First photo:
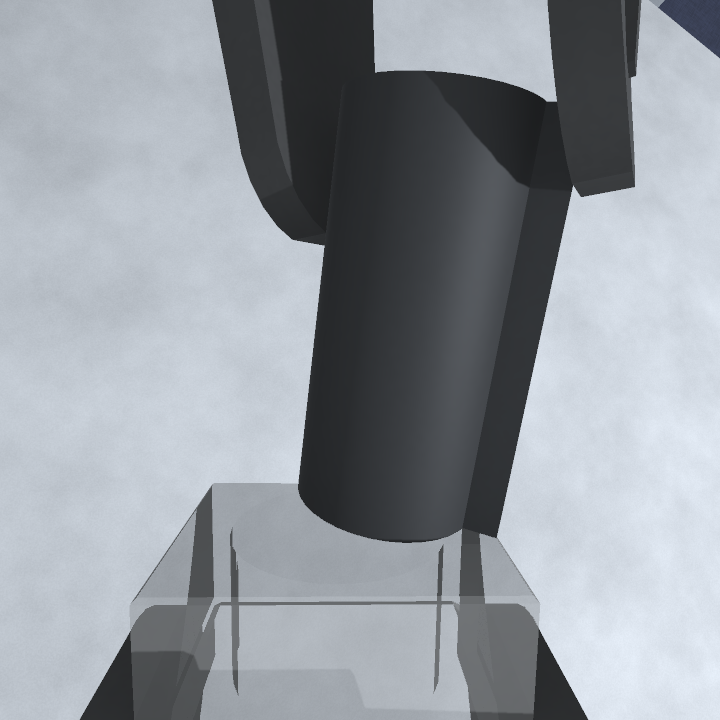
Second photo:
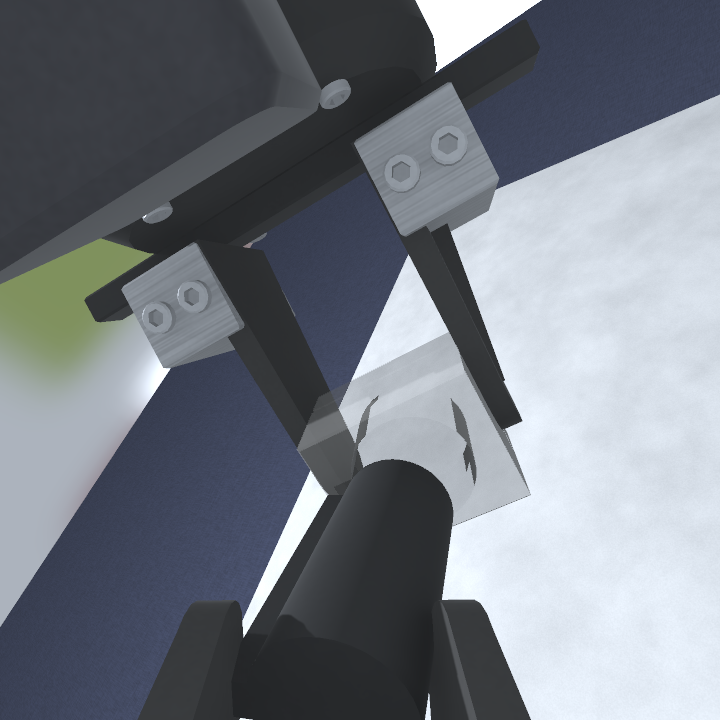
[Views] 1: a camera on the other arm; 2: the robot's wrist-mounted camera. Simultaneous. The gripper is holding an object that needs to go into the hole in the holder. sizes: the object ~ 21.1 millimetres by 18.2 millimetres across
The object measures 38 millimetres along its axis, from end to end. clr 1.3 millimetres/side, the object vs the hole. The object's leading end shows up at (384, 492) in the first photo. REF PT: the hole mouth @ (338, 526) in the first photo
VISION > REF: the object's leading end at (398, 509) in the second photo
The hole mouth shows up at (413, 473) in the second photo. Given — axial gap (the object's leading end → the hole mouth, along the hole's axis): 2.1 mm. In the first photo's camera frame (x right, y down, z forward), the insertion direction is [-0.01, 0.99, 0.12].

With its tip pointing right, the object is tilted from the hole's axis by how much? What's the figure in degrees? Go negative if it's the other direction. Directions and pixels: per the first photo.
-7
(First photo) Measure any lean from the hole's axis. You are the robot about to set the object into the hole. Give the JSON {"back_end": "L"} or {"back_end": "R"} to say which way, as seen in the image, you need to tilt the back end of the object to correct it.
{"back_end": "L"}
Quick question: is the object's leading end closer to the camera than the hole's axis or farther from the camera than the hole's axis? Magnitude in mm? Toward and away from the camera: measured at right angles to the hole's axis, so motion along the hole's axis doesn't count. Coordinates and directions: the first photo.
4.0 mm farther
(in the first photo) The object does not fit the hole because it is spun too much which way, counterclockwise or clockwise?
clockwise
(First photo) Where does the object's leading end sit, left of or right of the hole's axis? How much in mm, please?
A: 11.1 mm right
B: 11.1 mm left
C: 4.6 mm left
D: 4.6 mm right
D
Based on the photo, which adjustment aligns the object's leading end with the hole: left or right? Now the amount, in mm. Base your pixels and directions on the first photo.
4.6 mm left
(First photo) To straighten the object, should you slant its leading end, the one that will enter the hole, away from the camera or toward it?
toward
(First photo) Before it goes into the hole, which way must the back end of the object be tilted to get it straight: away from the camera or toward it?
The back end must be tilted 7° away from the camera.
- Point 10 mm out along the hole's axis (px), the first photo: (339, 427)
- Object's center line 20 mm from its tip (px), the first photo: (412, 305)
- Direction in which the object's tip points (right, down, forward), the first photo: [-0.13, 0.96, 0.24]
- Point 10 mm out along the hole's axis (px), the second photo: (413, 509)
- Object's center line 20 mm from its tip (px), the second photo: (371, 590)
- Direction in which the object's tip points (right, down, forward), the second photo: [0.25, -0.27, 0.93]
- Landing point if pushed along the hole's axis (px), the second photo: (398, 501)
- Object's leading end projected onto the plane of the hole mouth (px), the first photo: (383, 511)
